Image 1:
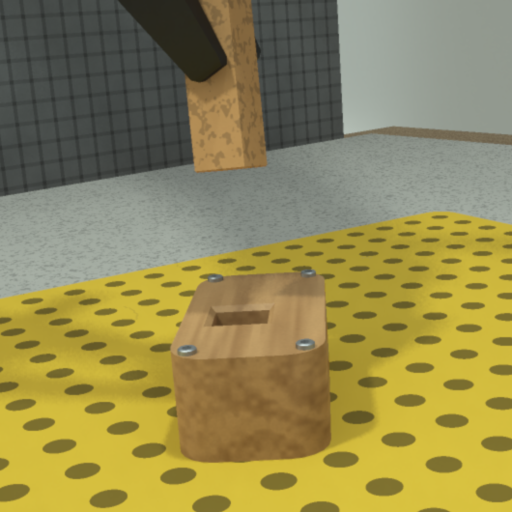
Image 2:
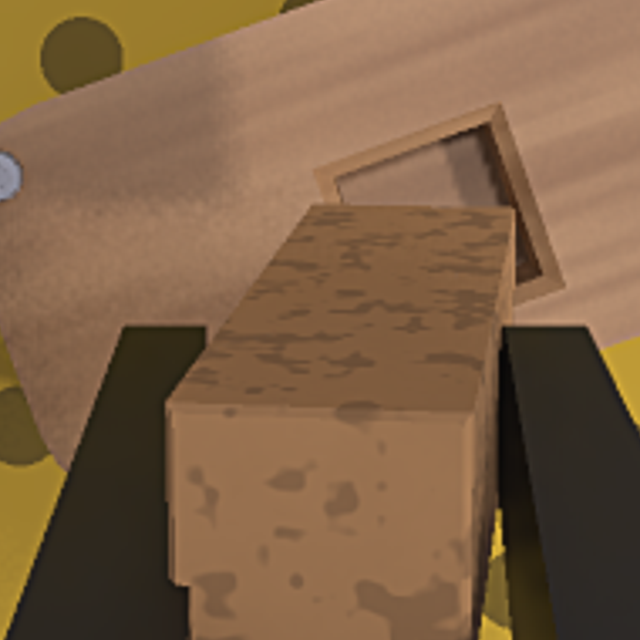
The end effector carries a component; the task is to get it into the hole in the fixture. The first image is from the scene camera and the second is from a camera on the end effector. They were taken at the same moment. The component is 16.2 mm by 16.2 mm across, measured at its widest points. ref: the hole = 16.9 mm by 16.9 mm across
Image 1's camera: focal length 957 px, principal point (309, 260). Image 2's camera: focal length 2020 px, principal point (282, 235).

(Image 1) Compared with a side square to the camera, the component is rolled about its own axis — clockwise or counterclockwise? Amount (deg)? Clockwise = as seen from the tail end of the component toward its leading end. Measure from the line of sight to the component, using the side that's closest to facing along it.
Clockwise, 26°

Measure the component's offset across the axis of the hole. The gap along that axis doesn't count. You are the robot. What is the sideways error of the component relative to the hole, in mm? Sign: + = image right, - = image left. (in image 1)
+0.9 mm

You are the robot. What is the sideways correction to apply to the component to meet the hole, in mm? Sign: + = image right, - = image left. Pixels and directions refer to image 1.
-0.9 mm

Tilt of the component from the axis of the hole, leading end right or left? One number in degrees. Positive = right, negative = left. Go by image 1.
1

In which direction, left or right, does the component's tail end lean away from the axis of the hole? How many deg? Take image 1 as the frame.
Left, 1°

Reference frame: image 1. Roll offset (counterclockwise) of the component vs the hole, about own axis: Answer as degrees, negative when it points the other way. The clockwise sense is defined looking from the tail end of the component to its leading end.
-20

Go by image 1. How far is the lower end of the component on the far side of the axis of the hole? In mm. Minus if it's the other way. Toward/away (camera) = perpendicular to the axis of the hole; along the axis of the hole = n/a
5.0

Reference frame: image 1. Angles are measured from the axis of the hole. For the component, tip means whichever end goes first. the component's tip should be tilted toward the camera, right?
no

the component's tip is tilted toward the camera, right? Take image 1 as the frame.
yes
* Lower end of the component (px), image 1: (231, 169)
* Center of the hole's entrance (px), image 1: (240, 314)
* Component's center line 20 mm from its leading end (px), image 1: (224, 102)
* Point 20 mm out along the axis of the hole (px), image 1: (235, 250)
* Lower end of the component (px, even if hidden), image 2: (413, 303)
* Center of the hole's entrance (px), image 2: (439, 228)
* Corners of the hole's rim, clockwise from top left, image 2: (333, 179), (490, 122), (545, 278), (389, 333)
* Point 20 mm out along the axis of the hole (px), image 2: (453, 251)
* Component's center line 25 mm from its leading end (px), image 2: (381, 388)
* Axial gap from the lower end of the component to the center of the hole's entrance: 43.8 mm
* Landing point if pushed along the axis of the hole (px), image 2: (391, 241)
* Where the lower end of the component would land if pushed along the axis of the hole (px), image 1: (242, 309)

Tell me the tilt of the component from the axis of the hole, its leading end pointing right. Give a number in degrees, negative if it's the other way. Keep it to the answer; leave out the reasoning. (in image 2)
8

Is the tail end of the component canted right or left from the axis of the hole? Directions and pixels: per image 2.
Left
